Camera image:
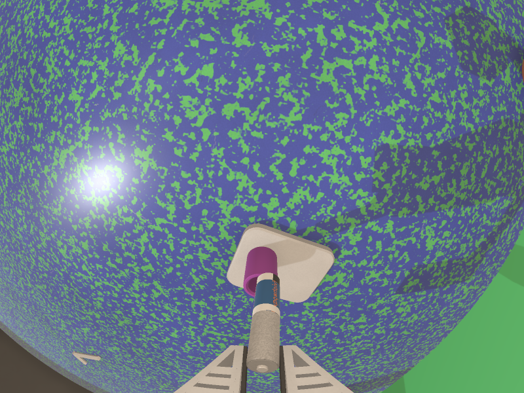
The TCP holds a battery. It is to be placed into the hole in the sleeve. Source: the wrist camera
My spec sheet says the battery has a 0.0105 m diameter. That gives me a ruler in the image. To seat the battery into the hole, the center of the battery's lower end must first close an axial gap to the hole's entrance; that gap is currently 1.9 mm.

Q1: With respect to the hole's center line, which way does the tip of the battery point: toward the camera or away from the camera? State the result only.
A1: Away

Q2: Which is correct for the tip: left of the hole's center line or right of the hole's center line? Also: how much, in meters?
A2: Right, 0.0036 m

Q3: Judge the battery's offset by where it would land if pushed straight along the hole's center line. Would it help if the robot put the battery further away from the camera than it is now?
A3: Yes

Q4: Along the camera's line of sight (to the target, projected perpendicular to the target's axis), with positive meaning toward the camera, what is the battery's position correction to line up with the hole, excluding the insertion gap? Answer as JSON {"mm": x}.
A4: {"mm": -5.8}

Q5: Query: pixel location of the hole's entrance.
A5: x=260, y=286

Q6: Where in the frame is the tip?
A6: x=268, y=281

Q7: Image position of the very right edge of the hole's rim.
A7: x=273, y=287

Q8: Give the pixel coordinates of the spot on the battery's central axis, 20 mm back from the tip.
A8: x=266, y=313

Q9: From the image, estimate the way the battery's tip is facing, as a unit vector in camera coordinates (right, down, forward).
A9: [0.06, -0.35, 0.93]

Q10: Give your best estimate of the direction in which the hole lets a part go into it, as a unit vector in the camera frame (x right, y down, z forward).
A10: [0.03, -0.39, 0.92]

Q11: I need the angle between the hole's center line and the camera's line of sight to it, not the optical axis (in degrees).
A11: 45°

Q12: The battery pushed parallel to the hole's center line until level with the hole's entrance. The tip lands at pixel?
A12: x=268, y=278
